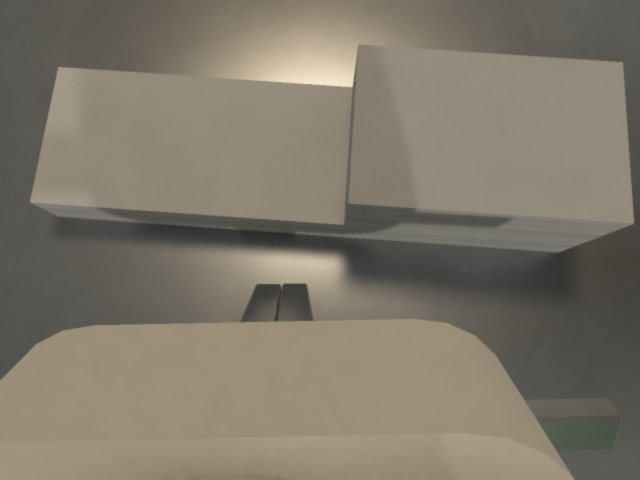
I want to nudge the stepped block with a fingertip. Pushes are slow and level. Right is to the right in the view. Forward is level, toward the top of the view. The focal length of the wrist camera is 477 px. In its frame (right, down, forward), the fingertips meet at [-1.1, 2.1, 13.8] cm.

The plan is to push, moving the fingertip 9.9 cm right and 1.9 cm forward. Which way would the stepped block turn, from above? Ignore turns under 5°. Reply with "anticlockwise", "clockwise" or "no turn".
no turn

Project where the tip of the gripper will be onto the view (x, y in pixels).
[615, 245]
